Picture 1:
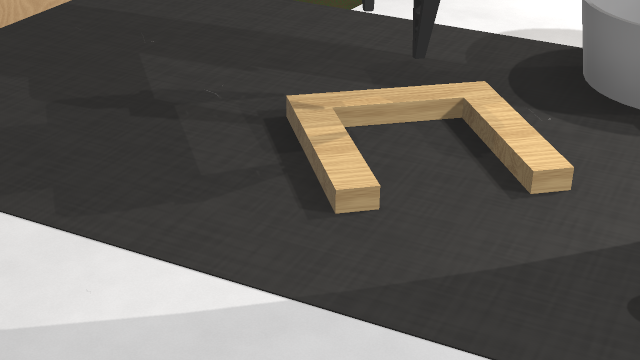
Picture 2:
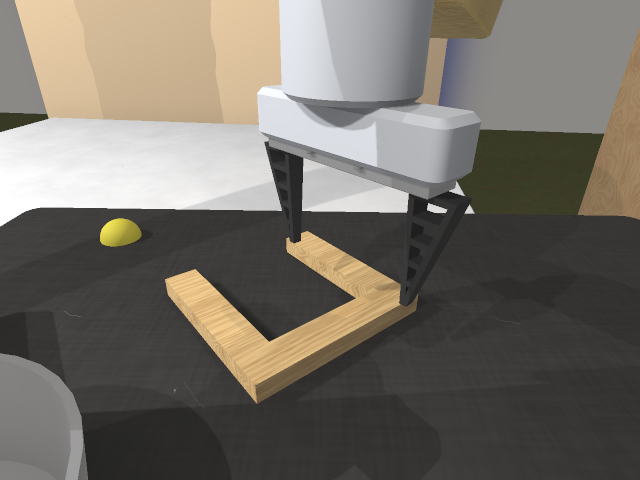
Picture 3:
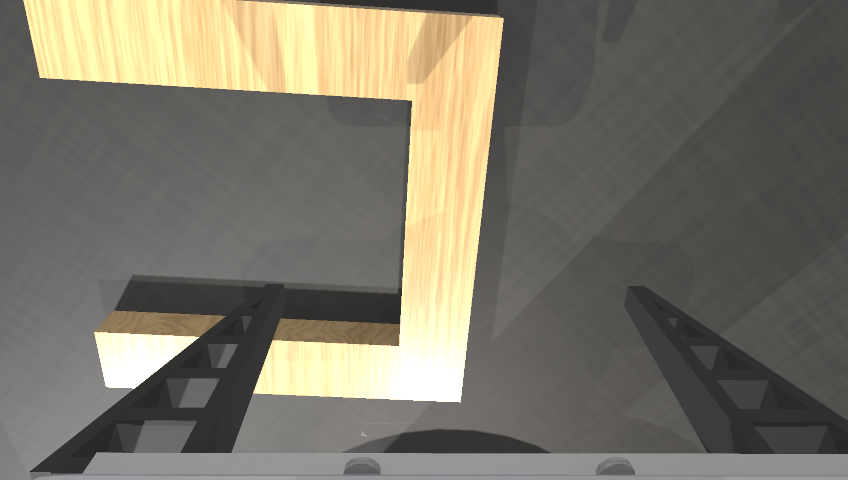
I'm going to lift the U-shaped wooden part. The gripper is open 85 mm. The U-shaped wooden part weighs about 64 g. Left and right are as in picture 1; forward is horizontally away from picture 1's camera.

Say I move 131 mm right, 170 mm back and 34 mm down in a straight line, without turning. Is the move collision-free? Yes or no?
Yes
